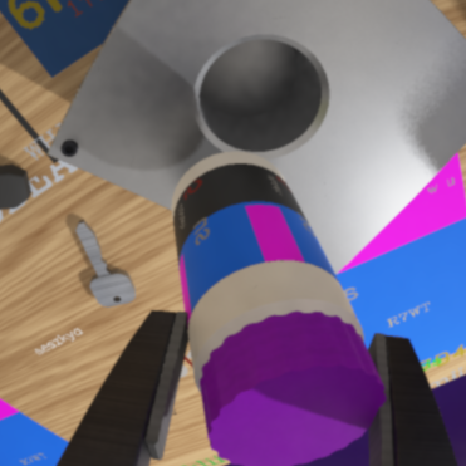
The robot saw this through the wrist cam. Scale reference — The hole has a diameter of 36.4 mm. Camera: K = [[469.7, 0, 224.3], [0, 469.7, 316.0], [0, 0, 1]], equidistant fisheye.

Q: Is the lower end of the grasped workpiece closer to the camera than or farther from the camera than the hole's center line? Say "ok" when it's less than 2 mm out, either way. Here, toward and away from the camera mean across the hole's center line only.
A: Farther
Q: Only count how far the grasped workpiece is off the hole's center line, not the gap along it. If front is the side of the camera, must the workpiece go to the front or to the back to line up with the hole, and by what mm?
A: To the front, 21.4 mm.
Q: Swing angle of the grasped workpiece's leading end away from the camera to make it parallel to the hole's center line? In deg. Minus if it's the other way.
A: -1
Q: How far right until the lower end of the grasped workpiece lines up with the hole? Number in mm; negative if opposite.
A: +18.6
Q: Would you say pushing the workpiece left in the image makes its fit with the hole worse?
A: Yes
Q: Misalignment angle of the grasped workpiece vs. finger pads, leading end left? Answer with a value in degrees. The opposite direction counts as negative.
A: +16
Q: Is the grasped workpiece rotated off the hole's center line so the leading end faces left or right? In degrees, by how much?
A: Left, 3 degrees
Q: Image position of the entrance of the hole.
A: (262,100)
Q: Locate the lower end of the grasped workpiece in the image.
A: (229,201)
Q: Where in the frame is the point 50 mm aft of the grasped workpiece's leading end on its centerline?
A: (268,322)
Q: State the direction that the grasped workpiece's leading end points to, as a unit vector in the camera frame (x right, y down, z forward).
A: [-0.15, -0.69, 0.71]
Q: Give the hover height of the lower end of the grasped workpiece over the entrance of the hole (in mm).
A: 13.8 mm
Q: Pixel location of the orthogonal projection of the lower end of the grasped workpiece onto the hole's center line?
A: (272,118)
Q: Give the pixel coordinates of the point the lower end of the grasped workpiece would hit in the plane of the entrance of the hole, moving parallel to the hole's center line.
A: (224,178)
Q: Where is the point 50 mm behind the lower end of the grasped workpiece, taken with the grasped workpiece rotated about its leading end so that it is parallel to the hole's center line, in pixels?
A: (257,329)
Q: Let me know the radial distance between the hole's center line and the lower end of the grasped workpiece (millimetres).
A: 28.4 mm
